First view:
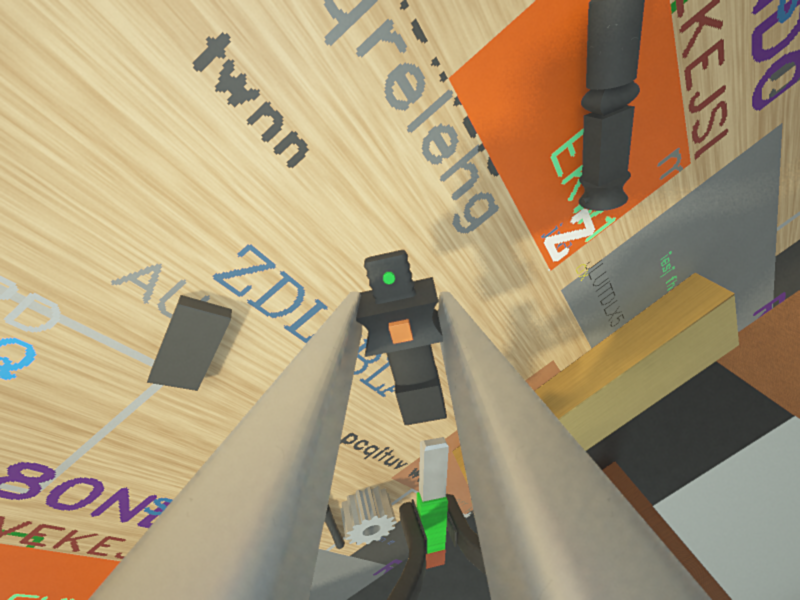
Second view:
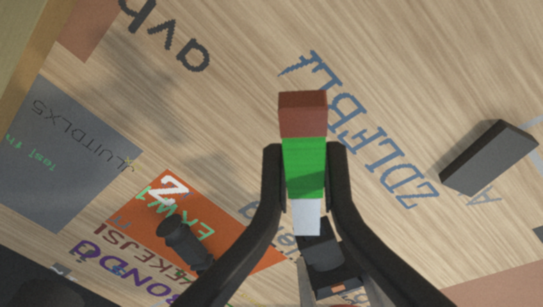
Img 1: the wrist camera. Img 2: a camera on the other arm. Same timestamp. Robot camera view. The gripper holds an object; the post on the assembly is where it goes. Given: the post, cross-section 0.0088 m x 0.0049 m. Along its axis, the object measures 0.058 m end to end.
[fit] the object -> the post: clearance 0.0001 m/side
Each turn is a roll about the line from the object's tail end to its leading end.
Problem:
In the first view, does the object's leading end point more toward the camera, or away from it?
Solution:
away
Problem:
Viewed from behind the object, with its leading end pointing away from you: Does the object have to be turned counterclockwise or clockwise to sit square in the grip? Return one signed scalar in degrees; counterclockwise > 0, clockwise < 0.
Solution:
0
